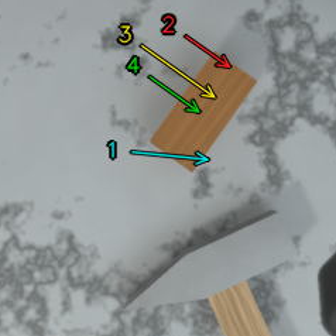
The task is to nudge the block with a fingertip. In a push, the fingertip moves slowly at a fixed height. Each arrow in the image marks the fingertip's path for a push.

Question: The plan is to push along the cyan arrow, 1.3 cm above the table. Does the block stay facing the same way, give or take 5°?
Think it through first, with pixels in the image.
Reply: The push goes from [131, 152] to [207, 159].
In the image, it goes mostly right.
The center of mass is at [202, 113].
The push's line passes below the center of mass.
Pushing right, below the center of mass, turns it counterclockwise.
Answer: No
